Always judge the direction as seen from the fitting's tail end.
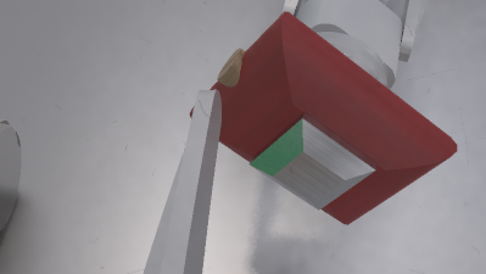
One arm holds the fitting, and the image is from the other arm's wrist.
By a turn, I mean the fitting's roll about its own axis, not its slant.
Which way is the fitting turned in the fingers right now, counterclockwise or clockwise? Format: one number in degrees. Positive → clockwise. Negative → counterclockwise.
-28

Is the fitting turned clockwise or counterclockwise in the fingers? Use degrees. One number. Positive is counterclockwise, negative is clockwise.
28
